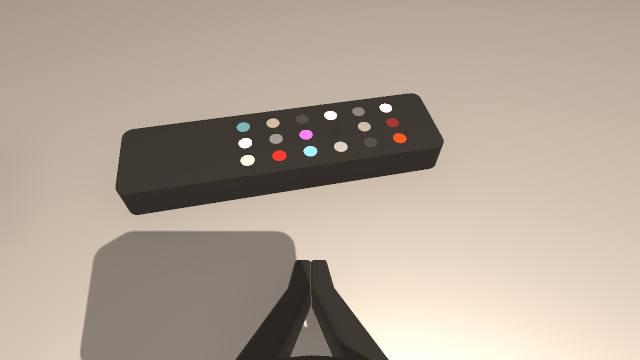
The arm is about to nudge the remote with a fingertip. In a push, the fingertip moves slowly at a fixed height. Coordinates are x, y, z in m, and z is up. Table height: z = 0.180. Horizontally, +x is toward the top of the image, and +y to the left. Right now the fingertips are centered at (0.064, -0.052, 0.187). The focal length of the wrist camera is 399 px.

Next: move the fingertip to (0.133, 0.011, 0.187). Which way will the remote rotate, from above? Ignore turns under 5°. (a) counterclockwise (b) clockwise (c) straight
b

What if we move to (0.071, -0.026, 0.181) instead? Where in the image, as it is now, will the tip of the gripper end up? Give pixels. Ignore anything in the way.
(254, 262)

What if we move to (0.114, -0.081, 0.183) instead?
(368, 187)

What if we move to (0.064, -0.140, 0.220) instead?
(545, 233)
